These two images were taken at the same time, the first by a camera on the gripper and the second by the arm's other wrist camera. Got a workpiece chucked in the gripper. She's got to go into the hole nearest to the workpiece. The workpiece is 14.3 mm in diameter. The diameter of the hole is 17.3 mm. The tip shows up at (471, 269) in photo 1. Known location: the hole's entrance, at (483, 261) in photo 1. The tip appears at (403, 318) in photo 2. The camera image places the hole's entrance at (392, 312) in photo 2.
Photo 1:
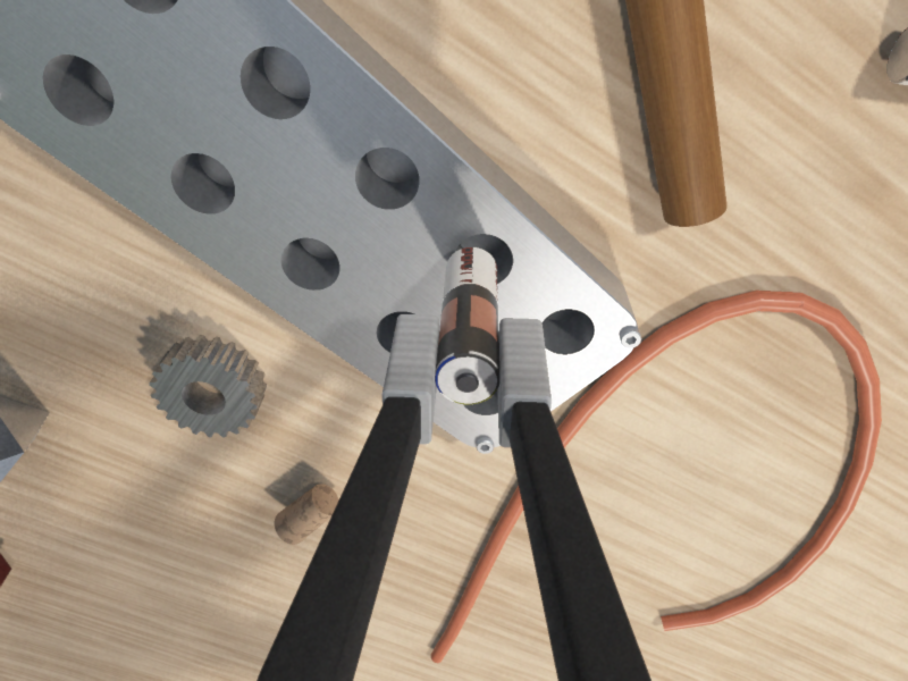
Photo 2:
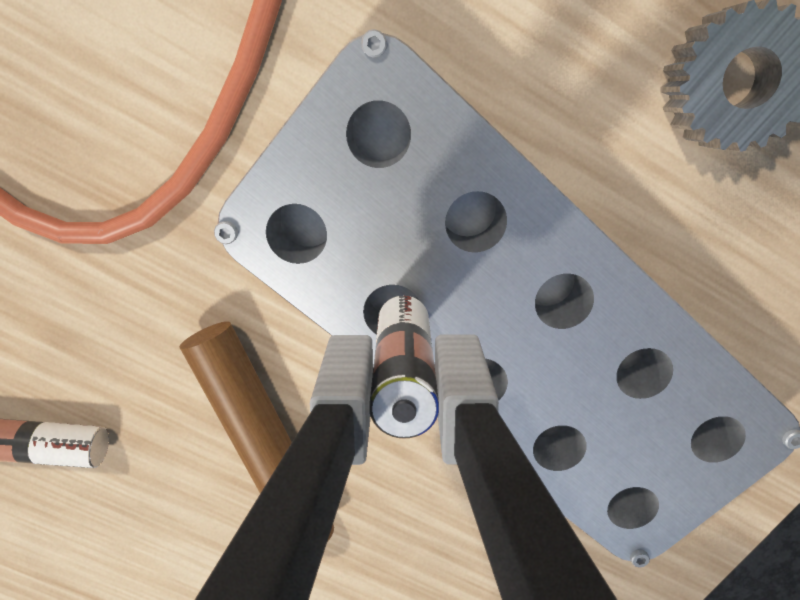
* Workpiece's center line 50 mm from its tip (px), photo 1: (467, 380)
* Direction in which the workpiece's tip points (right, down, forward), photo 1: [0.04, -0.58, 0.82]
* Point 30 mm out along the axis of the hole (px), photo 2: (390, 356)
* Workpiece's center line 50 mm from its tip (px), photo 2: (404, 409)
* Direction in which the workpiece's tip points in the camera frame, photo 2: [0.00, -0.34, 0.94]
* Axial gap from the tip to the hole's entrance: 5.1 mm
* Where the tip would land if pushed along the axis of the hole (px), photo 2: (403, 312)
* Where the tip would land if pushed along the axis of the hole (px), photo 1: (471, 260)
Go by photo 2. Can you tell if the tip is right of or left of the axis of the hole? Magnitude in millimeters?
Right, 3.3 mm
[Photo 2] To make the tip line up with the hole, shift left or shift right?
Left
